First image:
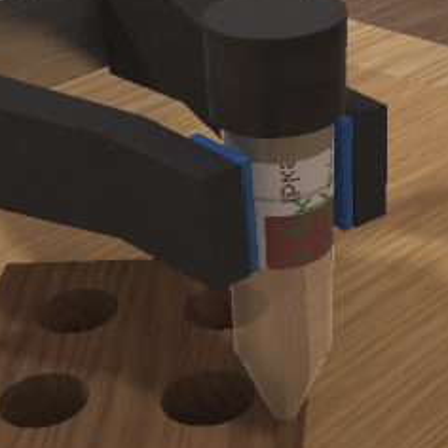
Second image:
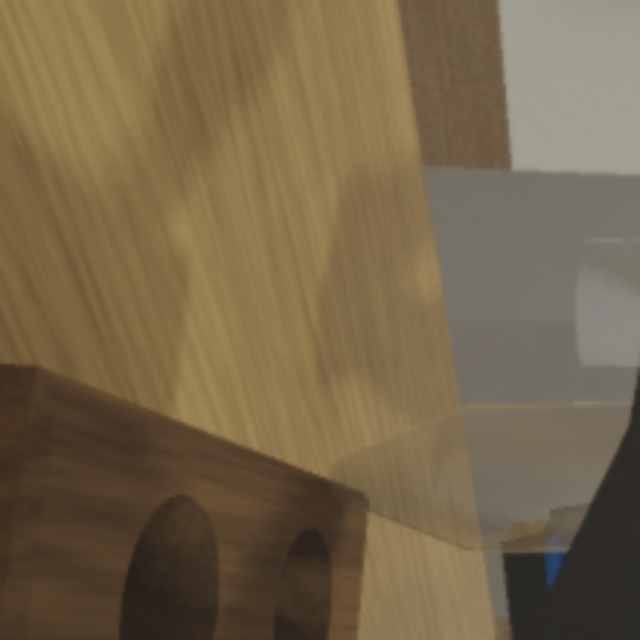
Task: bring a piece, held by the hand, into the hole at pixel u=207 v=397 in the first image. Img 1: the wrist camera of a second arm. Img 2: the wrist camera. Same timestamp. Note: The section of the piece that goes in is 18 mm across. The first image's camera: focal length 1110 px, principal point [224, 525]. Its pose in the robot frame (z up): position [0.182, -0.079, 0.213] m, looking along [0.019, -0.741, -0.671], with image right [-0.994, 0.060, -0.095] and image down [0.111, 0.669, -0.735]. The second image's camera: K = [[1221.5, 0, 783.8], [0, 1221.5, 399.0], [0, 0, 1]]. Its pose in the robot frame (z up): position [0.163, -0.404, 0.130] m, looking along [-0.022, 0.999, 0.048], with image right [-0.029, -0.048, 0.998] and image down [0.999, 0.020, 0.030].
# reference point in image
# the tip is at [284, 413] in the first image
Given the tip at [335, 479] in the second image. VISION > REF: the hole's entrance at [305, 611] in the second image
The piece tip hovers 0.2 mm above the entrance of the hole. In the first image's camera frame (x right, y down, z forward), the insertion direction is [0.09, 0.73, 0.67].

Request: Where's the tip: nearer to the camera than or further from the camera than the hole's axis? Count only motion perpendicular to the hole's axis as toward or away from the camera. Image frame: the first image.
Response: nearer

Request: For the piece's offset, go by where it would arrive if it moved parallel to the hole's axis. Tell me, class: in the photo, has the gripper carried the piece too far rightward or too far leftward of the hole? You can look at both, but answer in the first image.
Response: It has carried it too far rightward.

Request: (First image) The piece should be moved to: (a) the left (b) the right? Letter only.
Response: a

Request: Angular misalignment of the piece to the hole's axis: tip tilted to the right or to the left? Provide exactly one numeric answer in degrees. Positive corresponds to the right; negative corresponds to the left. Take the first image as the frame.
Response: -2

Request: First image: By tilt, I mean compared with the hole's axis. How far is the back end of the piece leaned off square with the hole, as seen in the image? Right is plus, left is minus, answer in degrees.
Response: 2°

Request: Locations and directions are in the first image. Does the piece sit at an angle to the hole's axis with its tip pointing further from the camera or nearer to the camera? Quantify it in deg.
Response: further, 1 deg

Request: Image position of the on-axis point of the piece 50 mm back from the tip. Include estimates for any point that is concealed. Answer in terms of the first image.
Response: [278, 170]

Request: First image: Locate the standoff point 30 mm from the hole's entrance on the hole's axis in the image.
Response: [190, 264]

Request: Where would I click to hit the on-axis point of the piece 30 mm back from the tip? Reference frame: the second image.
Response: [584, 476]

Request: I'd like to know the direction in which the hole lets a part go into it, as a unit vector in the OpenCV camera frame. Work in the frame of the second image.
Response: [-1.00, -0.03, -0.05]

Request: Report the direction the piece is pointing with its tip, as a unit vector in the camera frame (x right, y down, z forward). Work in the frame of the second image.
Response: [-1.00, 0.01, -0.06]

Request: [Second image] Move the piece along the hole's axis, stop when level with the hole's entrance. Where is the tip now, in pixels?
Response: [333, 479]

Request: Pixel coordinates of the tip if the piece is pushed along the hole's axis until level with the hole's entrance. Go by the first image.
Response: [284, 414]
